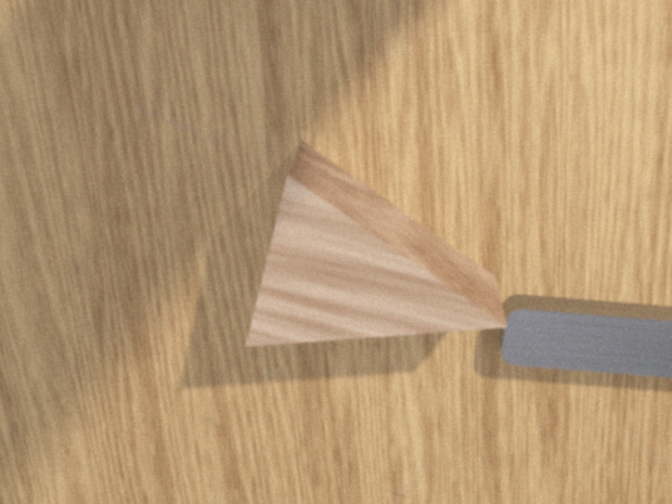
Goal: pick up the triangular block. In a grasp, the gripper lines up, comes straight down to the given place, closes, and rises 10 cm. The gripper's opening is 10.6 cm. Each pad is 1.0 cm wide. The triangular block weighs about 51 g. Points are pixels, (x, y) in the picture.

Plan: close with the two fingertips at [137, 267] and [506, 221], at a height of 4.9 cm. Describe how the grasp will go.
The fingers miss it, and close on air.
